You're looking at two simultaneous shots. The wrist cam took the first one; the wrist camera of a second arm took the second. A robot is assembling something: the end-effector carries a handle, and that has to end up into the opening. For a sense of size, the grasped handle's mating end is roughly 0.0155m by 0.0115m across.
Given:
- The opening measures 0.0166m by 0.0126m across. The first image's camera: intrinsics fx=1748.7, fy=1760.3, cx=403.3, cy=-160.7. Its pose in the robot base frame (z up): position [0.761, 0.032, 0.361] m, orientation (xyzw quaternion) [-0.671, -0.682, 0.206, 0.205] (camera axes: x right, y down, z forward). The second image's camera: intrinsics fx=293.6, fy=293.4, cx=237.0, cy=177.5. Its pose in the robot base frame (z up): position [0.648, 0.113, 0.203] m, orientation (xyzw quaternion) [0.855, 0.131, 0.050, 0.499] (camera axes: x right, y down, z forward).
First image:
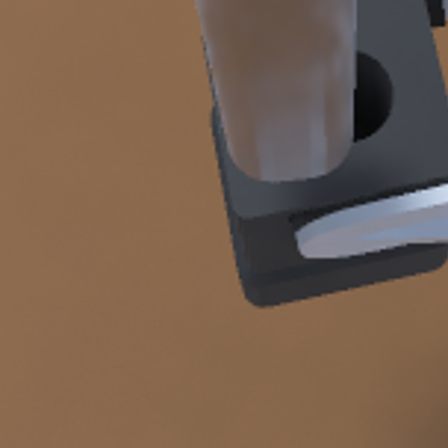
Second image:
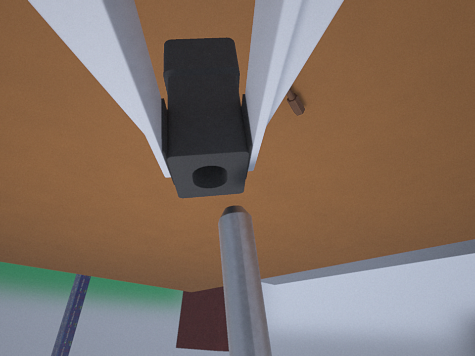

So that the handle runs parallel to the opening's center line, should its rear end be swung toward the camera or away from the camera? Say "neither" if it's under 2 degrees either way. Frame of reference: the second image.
neither
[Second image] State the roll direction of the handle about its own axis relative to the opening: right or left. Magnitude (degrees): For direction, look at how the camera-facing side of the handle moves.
6 degrees right
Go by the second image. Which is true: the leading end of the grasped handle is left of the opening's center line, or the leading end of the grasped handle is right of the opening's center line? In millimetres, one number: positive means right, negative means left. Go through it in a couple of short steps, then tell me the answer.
Leading end at [233, 210], opening at [210, 177]
Gap along the axis ≈ 10.8 mm
Pushed straight in, it lands at [230, 184]
Its miss has a component of 19.4 px right
Scale that way ≈ 2.7 px/mm
Offset = 19.4 / 2.7 = 7.2 mm
So: 7.2
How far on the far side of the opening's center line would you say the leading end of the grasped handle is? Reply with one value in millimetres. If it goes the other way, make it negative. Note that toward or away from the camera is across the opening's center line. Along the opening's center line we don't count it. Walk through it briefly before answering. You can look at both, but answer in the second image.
The second image: leading end at [233, 210], opening at [210, 177]
The first image: leading end at [290, 141], opening at [330, 98]
Let g be the gap along the axis, d the offset away from the second image's camera, and s the offset to the right in the second image
s ≈ 7.2 mm
In the second image it looks 12.6 mm out along the axis: 0.87 g + 0.49 d - 0.02 s = 12.6
In the first image it looks -5.0 mm across the axis (right is positive): -0.98 d + 0.22 s = -5.0
Solving: g = 10.9 mm, d = 6.7 mm
So: 6.7
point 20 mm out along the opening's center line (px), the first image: [330, 51]
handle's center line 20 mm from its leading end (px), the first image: [286, 95]
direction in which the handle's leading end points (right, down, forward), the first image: [-0.03, 0.42, 0.91]
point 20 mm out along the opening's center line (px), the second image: [214, 230]
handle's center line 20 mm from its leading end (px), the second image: [239, 266]
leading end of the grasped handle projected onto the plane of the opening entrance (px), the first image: [292, 164]
